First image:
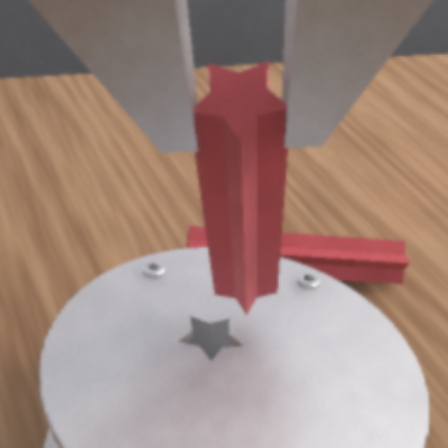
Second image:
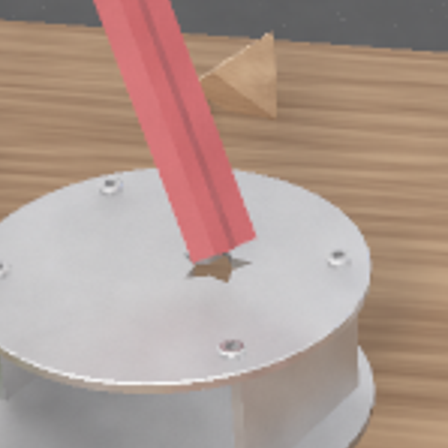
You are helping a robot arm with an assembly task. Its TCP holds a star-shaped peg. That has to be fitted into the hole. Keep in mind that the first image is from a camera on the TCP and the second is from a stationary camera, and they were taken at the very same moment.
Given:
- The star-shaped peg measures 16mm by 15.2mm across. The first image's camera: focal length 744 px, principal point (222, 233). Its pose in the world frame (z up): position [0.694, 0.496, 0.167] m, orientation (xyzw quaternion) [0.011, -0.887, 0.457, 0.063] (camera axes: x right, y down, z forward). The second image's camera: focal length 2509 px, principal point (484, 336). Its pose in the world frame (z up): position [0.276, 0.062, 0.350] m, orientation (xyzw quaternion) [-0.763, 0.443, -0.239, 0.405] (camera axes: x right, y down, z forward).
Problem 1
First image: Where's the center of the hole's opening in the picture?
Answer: (210, 336)
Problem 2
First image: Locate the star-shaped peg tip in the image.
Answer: (245, 284)
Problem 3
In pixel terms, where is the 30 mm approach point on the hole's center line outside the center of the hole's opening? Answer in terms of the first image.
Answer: (225, 240)
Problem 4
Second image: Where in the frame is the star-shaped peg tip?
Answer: (222, 250)
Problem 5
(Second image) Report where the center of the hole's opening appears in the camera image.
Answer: (214, 264)
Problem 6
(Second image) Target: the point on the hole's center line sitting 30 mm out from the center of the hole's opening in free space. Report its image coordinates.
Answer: (207, 152)
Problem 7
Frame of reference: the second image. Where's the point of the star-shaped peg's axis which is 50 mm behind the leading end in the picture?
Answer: (144, 41)
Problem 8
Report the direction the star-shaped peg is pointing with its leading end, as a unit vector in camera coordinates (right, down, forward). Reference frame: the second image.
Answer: [0.33, 0.93, 0.17]
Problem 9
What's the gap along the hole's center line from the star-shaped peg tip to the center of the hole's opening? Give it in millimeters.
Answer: 10.8 mm
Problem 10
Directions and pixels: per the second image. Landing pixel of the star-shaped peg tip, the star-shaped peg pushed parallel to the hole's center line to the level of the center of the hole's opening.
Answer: (224, 290)
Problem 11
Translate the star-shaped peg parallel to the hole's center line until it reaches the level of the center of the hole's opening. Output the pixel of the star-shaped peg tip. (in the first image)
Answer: (239, 316)
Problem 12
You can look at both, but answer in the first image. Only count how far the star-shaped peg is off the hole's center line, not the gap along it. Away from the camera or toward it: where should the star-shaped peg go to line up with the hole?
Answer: Toward it
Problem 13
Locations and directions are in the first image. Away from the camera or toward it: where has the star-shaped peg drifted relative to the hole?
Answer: Away from it
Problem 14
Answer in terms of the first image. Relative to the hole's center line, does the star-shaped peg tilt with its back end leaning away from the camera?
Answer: No
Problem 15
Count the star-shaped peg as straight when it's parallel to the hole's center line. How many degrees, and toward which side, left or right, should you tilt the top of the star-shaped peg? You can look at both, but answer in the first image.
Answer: 5 degrees, right
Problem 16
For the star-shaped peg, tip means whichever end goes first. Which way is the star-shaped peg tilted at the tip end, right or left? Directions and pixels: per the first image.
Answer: Right
